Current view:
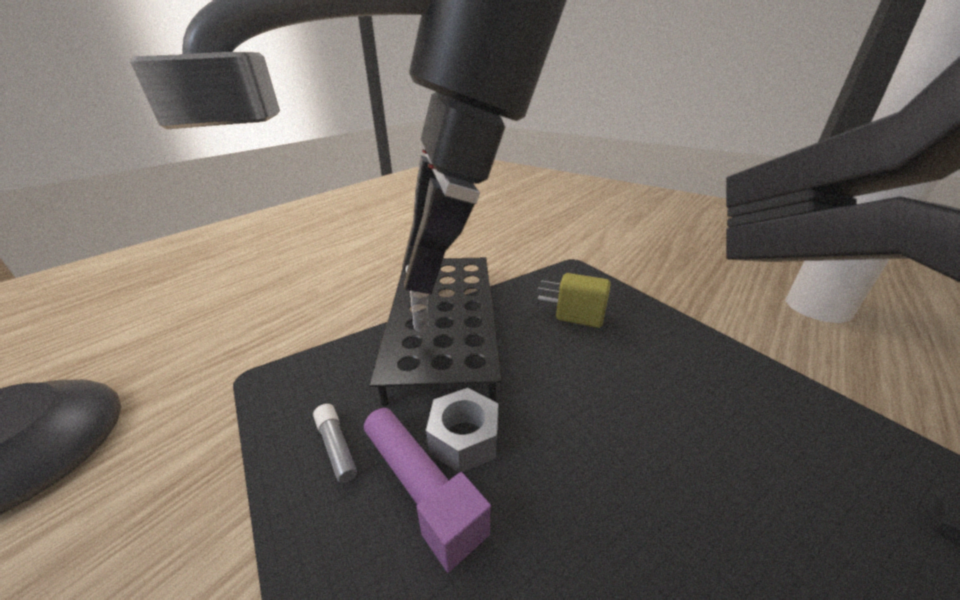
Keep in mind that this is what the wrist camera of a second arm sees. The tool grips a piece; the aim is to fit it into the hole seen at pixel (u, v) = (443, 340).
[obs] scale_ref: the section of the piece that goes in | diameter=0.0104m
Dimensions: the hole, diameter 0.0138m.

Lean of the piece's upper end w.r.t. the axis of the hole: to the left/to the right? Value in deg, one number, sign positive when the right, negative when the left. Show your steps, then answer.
Leading end at [421, 327]
30 mm back along its center line: [418, 295]
If it were straight, that would be at [417, 290]
The difference has a component of 1.1 px to the right
At about 1.57 px/mm, that's 1.1 / 1.57 = 0.7 mm
Its upper end leans asin(0.7 / 30) = 1° that way, so its leading end points to the left
Answer: 1
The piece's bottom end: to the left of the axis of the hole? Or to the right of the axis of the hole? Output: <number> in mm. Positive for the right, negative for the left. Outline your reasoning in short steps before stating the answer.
Leading end at [421, 327], hole at [443, 340]
Gap along the axis ≈ 12.4 mm
Pushed straight in, it lands at [423, 341]
Its miss has a component of 20.1 px to the left
Scale that way ≈ 1.42 px/mm
Offset = 20.1 / 1.42 = 14.2 mm
Answer: -14.2
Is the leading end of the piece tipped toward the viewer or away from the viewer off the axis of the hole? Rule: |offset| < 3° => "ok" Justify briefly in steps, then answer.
Leading end at [421, 327]
30 mm back along its center line: [418, 295]
If it were straight, that would be at [417, 290]
The difference has a component of 4.1 px toward the viewer
At about 0.8 px/mm, that's 4.1 / 0.8 = 5.1 mm
Its upper end leans asin(5.1 / 30) = 10° that way, so its leading end points away from the viewer
Answer: Away
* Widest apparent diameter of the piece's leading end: 14 px
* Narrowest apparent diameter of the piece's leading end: 10 px
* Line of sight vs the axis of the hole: 51°
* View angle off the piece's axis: 44°
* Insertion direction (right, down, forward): [0.01, 0.84, 0.54]
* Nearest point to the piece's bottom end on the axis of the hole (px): [442, 327]
